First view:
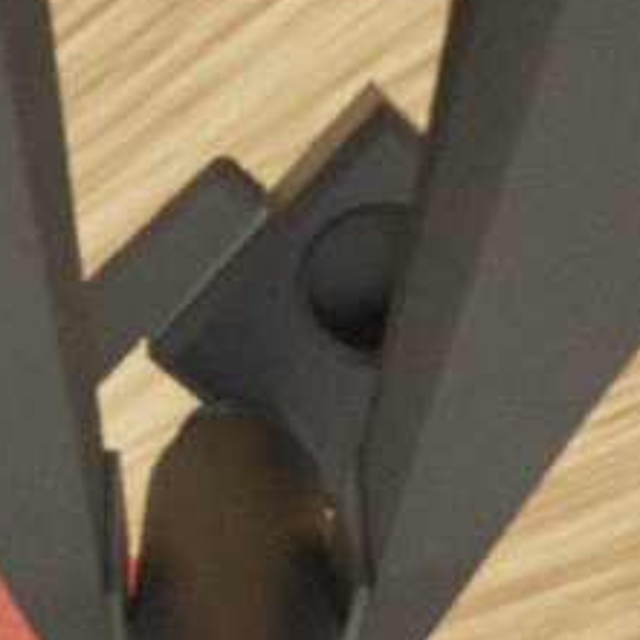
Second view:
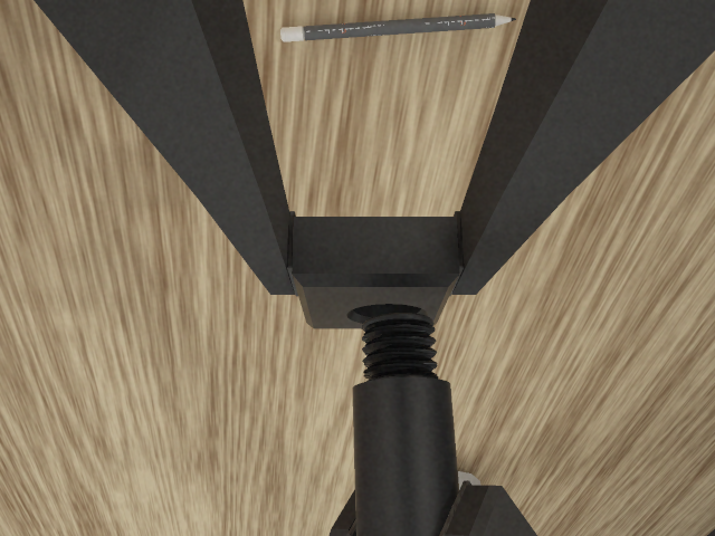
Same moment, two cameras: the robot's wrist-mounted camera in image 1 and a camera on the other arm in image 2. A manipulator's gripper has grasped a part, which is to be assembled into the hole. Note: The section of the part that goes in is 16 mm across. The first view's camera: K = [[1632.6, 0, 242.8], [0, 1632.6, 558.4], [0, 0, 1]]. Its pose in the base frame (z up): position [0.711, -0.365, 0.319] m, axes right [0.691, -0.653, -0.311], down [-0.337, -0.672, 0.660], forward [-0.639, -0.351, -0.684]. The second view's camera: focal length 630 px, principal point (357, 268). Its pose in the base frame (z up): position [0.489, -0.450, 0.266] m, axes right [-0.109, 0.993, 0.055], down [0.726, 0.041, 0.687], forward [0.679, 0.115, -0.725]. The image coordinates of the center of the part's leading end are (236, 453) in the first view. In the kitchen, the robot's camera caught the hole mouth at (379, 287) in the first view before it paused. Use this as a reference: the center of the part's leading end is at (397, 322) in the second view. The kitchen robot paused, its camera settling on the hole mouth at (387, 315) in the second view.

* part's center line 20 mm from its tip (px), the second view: (402, 417)
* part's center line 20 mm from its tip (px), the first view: (235, 522)
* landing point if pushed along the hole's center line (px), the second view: (396, 284)

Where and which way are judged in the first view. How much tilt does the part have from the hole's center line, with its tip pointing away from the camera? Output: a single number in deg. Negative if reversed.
1
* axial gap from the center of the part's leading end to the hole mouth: 8.5 mm
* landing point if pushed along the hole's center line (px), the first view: (234, 427)

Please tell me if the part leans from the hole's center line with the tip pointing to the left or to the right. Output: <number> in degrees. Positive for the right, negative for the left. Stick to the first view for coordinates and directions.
2
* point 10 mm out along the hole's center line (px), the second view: (387, 353)

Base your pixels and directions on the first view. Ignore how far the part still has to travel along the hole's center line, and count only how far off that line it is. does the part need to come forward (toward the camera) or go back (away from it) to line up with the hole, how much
forward, 13.6 mm

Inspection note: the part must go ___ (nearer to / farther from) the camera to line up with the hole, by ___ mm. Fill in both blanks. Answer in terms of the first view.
Nearer to, 13.6 mm

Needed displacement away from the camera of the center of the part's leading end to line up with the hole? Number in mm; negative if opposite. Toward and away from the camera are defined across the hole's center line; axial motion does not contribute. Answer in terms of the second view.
25.0
